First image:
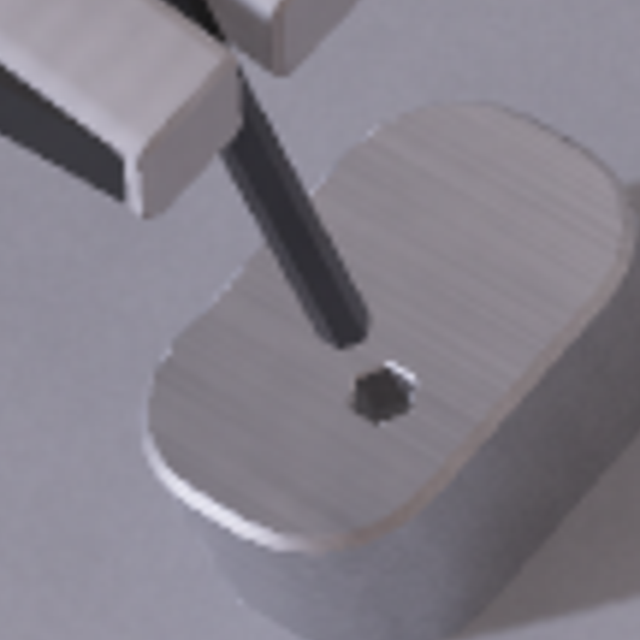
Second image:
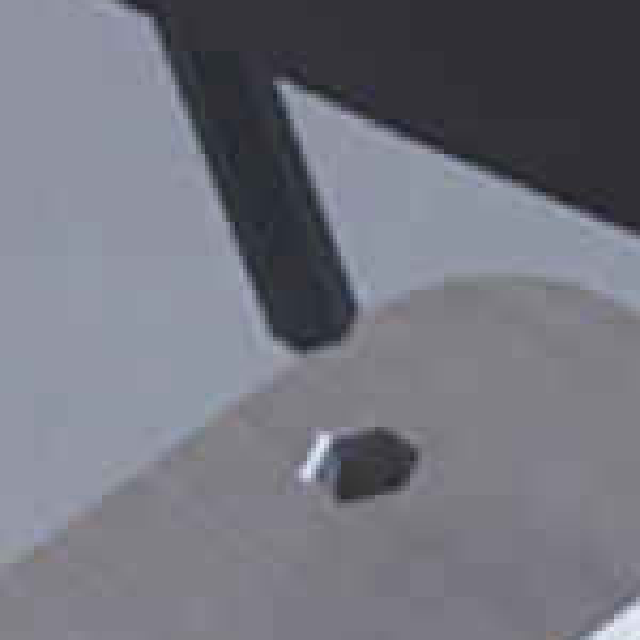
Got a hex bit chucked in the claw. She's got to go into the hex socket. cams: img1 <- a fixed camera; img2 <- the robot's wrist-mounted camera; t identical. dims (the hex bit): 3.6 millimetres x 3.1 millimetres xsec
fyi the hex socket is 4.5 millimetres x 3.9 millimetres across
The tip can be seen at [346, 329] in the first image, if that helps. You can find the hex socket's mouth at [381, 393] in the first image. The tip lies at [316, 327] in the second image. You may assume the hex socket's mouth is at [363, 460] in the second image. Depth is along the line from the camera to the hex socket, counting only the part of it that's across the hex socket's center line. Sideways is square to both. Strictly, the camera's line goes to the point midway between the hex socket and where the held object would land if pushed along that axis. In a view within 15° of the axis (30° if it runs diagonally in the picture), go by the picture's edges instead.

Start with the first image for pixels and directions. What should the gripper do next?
It's lined up and straight, so slide it straight in.
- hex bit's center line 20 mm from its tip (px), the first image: [248, 145]
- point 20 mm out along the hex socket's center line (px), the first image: [287, 217]
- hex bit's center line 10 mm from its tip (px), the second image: [245, 133]
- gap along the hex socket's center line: 7.4 mm
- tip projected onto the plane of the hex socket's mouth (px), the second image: [366, 463]
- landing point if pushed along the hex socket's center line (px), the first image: [379, 392]
